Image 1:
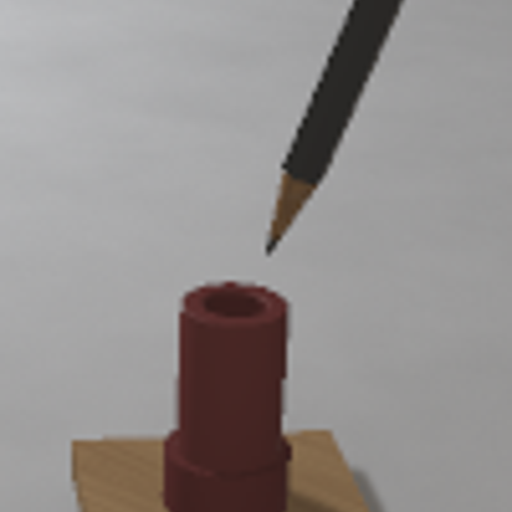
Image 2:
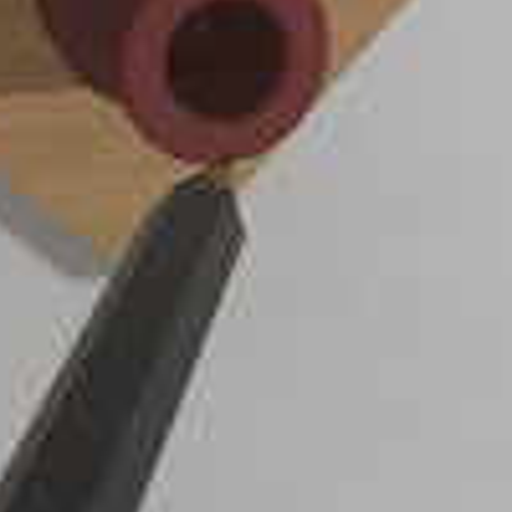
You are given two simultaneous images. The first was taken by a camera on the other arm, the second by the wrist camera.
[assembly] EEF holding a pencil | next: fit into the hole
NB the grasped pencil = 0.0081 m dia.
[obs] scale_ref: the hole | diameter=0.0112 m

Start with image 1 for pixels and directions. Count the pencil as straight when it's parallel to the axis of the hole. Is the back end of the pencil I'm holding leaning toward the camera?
Yes.
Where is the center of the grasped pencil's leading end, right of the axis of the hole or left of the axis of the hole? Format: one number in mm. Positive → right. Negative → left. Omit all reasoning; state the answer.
5.1
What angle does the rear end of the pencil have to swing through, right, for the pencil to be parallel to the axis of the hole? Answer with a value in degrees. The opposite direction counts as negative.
-17
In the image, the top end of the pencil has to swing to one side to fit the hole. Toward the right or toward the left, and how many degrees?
Toward the left, 17°
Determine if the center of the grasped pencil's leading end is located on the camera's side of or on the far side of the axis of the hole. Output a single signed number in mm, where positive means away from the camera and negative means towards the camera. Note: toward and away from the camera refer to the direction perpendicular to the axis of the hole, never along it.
4.5
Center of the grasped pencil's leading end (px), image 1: (267, 254)
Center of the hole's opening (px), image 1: (235, 303)
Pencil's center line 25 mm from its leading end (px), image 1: (316, 142)
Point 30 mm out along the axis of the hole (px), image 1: (244, 142)
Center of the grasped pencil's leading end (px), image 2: (227, 158)
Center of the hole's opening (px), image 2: (225, 61)
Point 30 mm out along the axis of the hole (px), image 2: (319, 151)
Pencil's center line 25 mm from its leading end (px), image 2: (184, 250)
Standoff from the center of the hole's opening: 7.8 mm
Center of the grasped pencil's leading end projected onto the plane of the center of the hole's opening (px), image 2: (207, 135)
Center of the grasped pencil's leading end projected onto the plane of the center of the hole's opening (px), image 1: (264, 294)
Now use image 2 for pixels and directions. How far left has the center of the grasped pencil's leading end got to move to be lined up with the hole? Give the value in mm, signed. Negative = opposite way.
-0.9
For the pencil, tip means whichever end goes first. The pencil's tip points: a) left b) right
b
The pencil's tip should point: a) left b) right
a
